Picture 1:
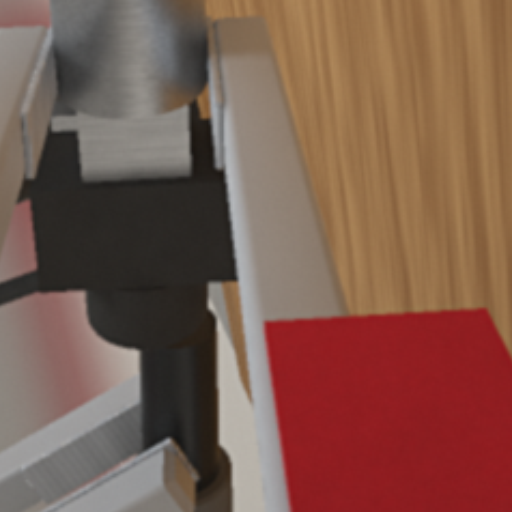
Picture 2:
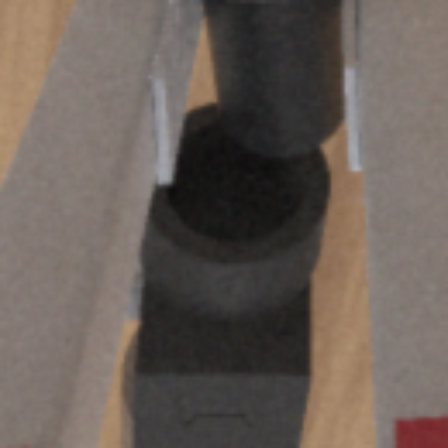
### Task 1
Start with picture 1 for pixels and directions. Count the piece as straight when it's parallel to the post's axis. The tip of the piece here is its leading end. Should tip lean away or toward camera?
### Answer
toward
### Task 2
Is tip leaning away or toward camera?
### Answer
away
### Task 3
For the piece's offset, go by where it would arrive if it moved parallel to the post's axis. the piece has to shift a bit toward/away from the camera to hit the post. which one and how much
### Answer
away, 5.5 mm
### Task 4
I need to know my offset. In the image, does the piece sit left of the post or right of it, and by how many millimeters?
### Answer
Left of it, 5.1 mm
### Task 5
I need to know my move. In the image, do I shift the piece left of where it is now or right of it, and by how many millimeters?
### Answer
Right of it, 5.1 mm
